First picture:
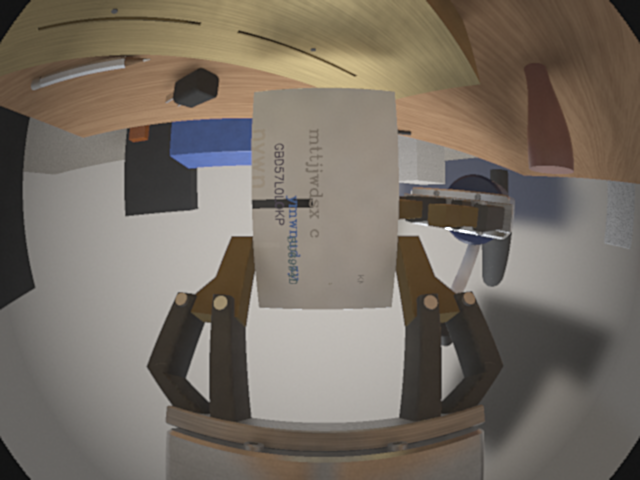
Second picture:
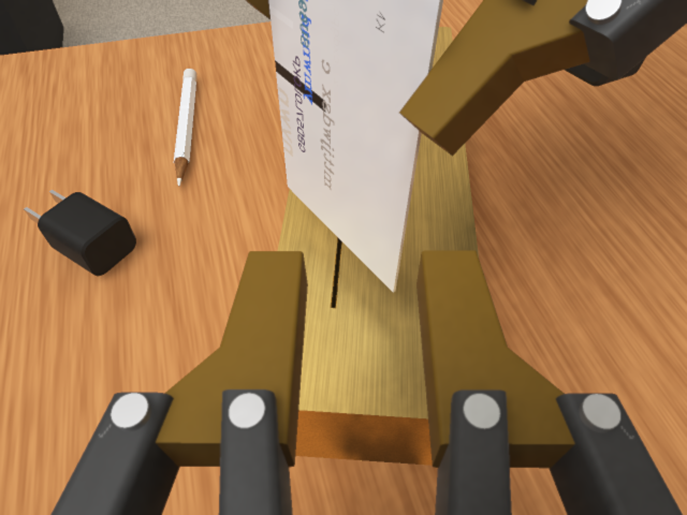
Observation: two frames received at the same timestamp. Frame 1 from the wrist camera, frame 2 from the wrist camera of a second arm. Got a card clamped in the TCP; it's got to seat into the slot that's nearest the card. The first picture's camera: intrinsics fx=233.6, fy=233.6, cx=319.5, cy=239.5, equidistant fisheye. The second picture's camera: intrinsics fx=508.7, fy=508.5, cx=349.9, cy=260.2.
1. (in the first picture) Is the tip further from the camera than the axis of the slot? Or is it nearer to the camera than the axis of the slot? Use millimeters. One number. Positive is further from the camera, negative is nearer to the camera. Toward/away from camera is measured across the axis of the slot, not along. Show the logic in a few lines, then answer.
The first picture: tip at (324, 87), slot at (306, 53)
The second picture: tip at (337, 235), slot at (339, 240)
Let g be the gap along the axis, d the offset away from the first picture's camera, and s the offset to the right in the first picture
s ≈ 6.6 mm
In the first picture it looks 13.5 mm out along the axis: 0.82 g + 0.58 d - 0.02 s = 13.5
In the second picture it looks 1.6 mm out along the axis: 0.65 g - 0.45 d - 0.62 s = 1.6
Solving: g = 12.6 mm, d = 5.6 mm
Answer: +5.6
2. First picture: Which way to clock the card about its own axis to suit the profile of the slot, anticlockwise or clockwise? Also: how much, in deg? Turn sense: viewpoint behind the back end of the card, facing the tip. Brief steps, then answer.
Across its tip, its midline runs from (257, 91) to (390, 91)
Matched to the slot, that would run from (263, 68) to (367, 105)
So it's rolled about 42° anticlockwise
Answer: clockwise, 42°
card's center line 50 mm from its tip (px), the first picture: (325, 218)
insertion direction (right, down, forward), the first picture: [-0.01, -0.98, -0.18]
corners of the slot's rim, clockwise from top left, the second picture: (342, 186), (346, 186), (335, 305), (331, 304)
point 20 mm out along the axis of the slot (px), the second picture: (340, 198)
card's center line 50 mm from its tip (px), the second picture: (337, 95)
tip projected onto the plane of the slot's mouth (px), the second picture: (337, 260)
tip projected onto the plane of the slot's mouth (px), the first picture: (324, 61)
